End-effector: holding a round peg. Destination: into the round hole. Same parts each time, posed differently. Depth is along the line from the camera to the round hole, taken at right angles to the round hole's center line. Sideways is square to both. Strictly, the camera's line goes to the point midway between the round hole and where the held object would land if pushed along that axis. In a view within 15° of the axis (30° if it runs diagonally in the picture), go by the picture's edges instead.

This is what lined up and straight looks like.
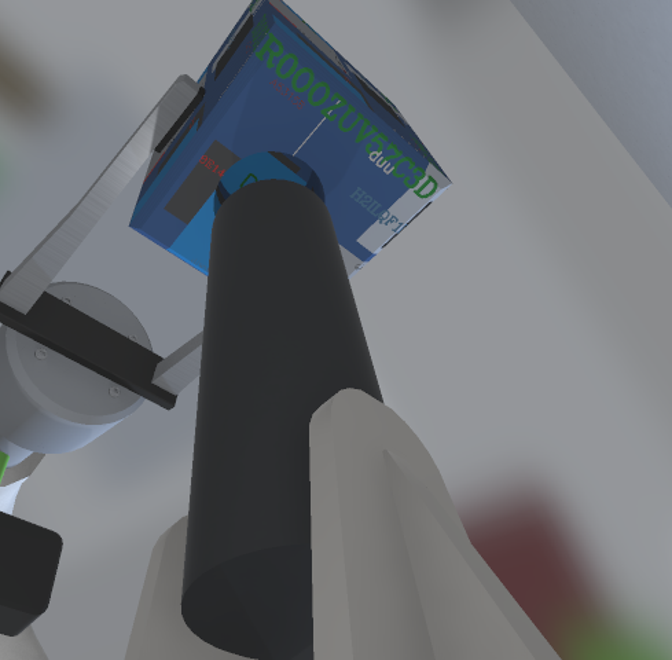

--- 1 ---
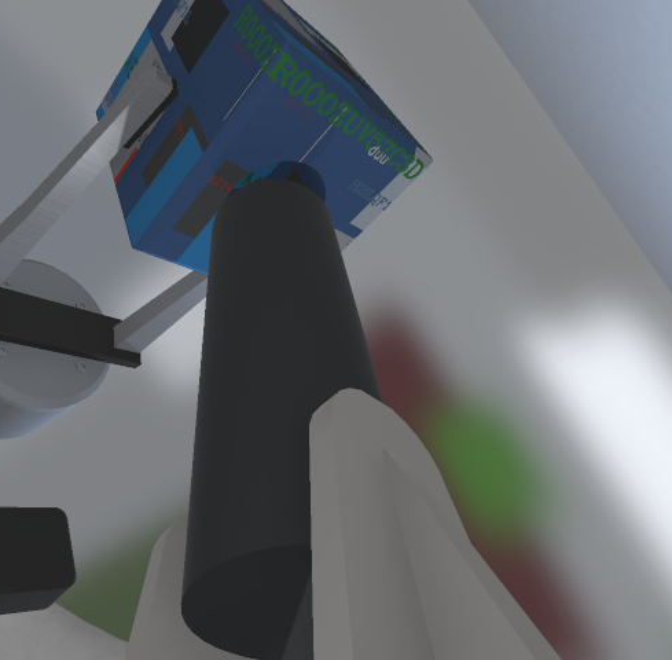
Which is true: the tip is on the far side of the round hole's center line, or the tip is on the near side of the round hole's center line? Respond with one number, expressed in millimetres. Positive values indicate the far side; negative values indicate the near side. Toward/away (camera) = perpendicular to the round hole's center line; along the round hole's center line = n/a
-6.7

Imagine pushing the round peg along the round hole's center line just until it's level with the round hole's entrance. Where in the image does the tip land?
(252, 197)

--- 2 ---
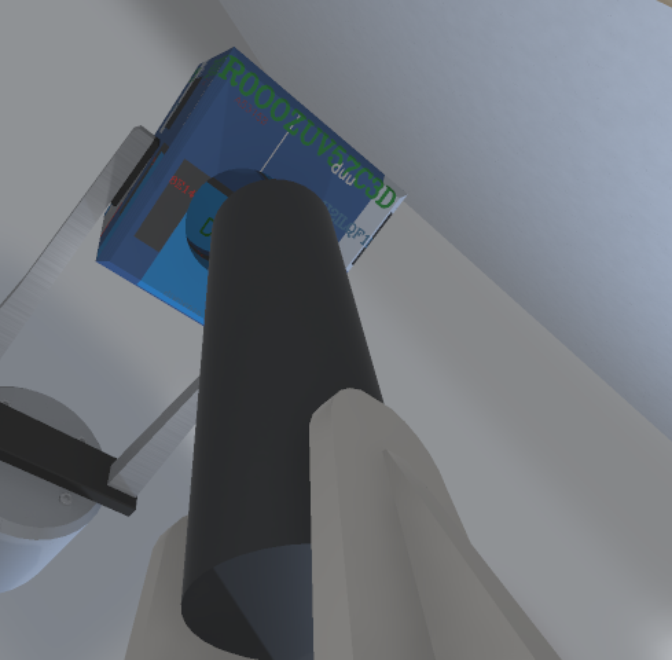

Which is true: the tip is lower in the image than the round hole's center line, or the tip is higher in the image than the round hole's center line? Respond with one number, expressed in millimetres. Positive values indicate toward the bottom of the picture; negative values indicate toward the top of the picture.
-0.3

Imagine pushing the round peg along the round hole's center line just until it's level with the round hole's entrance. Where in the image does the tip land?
(258, 224)

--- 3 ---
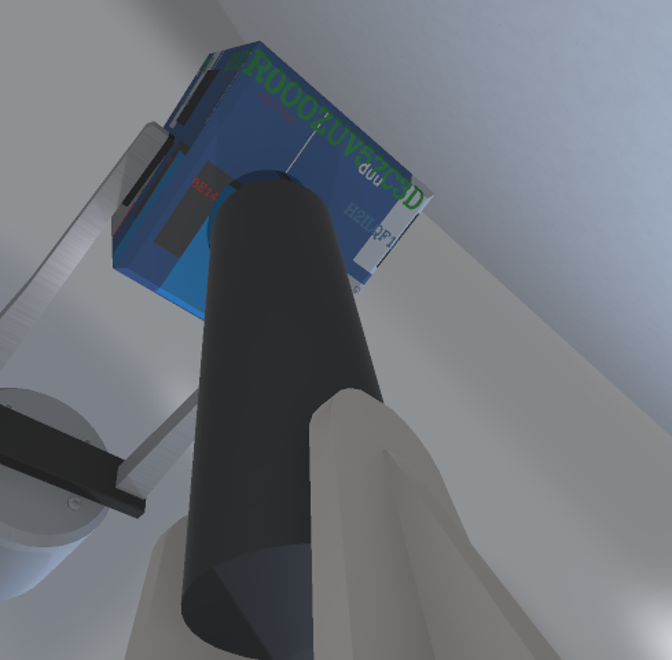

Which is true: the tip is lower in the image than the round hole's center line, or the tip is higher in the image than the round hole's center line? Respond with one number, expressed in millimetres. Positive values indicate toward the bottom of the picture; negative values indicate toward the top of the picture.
0.0

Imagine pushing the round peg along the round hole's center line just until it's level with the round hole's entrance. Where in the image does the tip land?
(264, 229)

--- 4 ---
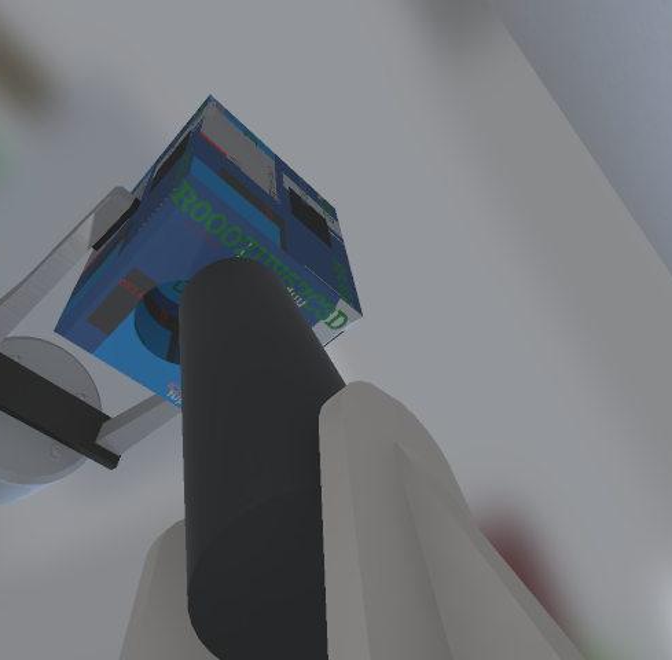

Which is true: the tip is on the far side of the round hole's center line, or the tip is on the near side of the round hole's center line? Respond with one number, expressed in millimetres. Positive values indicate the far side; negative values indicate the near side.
-8.7

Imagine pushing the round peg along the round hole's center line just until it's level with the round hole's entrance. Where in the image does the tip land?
(235, 302)

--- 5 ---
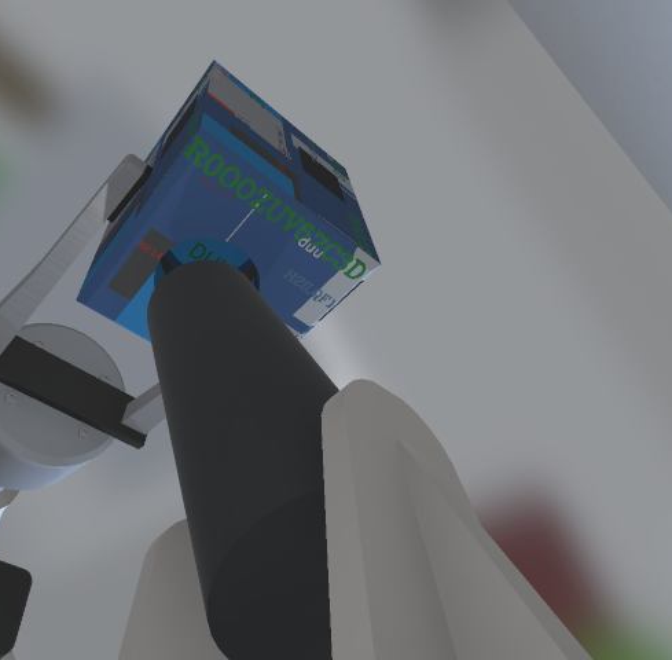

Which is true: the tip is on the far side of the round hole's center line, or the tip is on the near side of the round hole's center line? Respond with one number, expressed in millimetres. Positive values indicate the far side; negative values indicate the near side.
0.0

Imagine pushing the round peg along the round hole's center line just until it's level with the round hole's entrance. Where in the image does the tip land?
(207, 285)

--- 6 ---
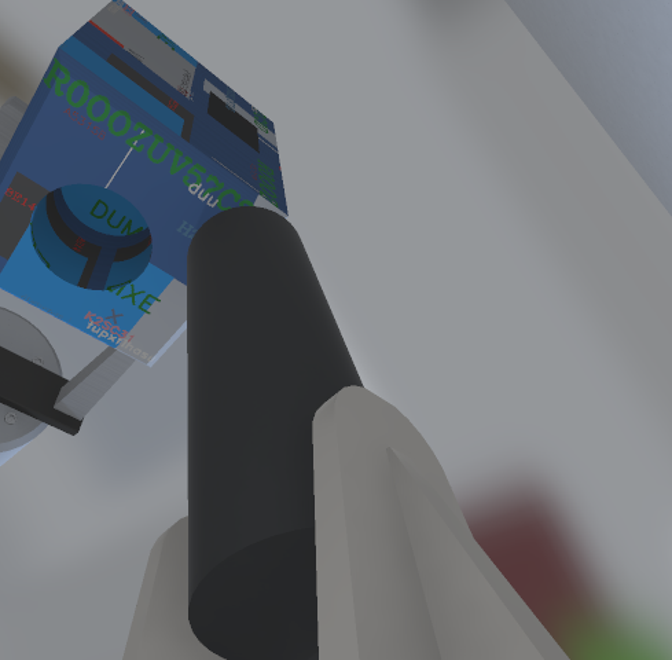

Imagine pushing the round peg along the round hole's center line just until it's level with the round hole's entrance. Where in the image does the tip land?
(245, 258)

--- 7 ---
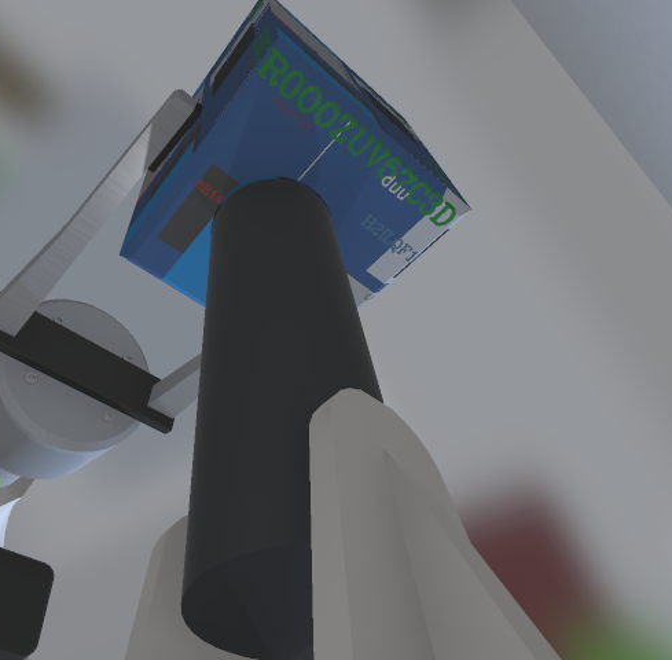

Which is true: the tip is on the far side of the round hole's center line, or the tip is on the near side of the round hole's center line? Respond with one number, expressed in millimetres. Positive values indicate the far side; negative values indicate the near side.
0.0

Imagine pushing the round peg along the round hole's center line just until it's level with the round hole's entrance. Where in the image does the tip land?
(271, 234)
